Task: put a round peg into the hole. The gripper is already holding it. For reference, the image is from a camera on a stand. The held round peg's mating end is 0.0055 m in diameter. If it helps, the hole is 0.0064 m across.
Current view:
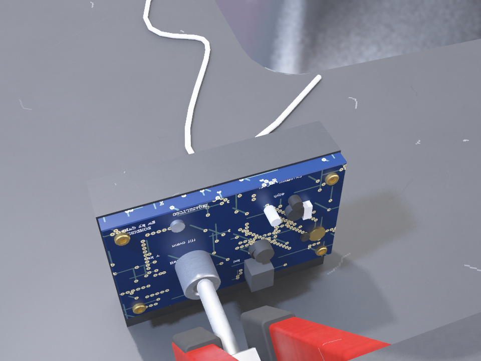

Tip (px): [202, 280]
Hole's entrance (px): [202, 288]
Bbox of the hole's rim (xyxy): [193, 282, 211, 294]
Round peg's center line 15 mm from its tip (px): [217, 319]
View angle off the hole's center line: 57°
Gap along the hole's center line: 1 mm
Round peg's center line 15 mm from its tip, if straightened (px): [217, 318]
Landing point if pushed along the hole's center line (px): [201, 277]

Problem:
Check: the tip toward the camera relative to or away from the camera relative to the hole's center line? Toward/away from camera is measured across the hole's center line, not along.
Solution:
Toward

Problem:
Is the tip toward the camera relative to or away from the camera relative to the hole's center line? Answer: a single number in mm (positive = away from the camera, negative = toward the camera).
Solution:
-6

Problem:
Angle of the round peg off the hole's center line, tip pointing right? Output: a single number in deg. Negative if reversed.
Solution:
0

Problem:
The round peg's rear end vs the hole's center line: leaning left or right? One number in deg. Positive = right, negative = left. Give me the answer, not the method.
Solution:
0
